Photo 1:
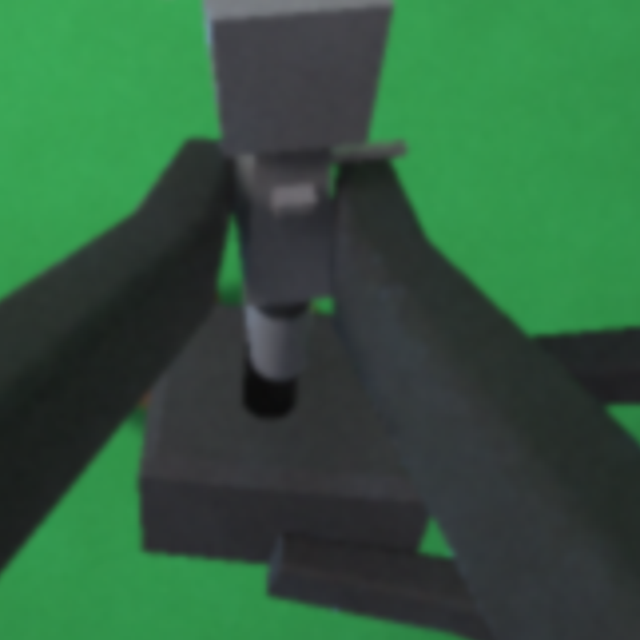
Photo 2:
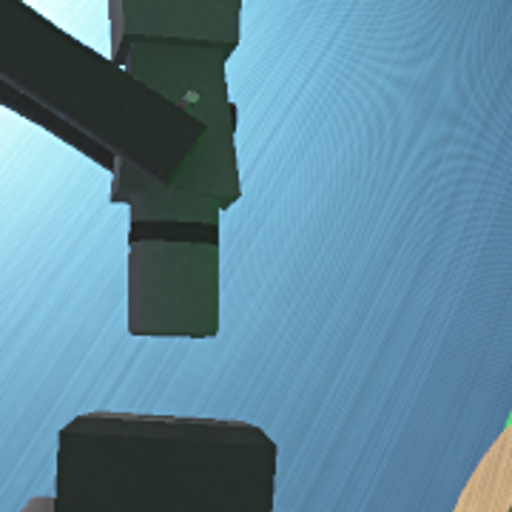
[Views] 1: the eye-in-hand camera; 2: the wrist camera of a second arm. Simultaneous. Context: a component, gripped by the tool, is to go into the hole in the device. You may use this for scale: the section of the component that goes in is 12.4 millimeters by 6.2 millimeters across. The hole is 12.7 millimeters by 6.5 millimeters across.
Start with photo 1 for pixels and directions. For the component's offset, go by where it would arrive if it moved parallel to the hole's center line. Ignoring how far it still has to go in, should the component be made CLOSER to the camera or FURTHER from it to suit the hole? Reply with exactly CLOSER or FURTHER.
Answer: FURTHER
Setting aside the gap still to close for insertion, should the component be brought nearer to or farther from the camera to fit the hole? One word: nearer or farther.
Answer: farther
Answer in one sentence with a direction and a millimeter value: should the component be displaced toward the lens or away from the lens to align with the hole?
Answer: It should be displaced 1.9 mm away from the lens.
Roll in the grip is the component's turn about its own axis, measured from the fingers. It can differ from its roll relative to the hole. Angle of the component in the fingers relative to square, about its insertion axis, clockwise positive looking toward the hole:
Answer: -11.6°
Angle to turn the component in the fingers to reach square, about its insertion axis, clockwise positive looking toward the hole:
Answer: +11.6°
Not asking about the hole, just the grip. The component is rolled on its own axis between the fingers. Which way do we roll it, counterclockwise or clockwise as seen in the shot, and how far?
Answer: Clockwise, 11.6°
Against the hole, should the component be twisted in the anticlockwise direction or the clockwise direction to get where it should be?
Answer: clockwise
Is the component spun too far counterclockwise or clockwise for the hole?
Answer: Counterclockwise
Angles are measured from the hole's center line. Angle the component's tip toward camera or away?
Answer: toward
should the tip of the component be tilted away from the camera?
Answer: no
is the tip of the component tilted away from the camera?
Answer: yes
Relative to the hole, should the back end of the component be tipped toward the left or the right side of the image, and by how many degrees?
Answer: Toward the right side, 2.2 degrees
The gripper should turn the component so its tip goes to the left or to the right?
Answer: So the tip goes to the left.
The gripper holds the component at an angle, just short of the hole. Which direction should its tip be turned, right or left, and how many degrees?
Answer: Left, 2.2 degrees
